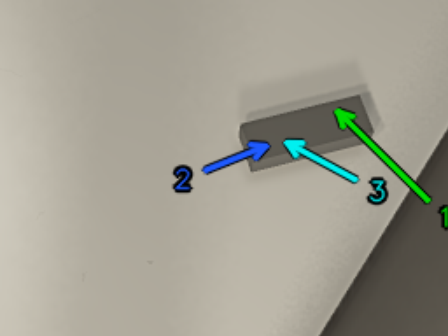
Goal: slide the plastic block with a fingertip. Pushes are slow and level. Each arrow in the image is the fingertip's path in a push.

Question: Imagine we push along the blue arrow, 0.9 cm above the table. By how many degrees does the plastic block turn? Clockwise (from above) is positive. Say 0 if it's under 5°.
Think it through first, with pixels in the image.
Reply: The push goes from (205, 170) to (266, 146).
In the image, it goes mostly right.
The center of mass is at (305, 133).
The push's line passes through the center of mass.
Pushing right, through the center of mass, slides it with almost no turn.
Answer: 0
